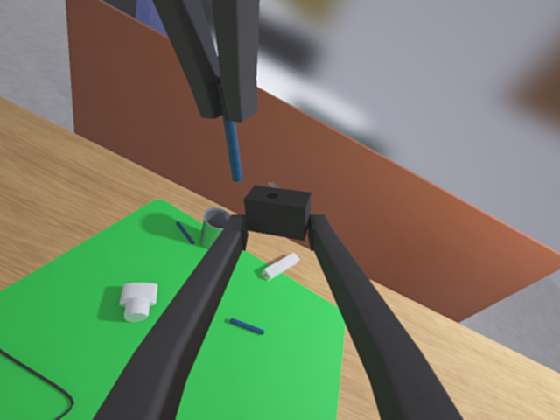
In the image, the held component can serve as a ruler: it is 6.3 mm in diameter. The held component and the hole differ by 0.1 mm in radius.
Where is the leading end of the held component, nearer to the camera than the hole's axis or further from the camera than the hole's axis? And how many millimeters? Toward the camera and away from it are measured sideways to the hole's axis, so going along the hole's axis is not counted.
further, 12.9 mm
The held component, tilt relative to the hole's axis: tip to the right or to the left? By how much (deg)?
0.0 deg
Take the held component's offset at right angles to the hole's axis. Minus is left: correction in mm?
19.8 mm
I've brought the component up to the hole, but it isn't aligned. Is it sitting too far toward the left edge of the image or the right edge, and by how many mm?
The left edge, 19.8 mm
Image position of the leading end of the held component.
(237, 180)
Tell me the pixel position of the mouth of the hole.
(272, 195)
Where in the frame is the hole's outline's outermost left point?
(266, 195)
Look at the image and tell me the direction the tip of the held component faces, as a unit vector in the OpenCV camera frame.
[0.03, 0.82, 0.57]
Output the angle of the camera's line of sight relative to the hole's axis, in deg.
58.8 deg
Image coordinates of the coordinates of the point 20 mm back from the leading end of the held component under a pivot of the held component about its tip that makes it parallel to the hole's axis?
(232, 148)
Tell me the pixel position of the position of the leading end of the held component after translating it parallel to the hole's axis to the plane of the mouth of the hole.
(238, 187)
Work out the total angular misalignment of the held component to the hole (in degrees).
0.0 deg
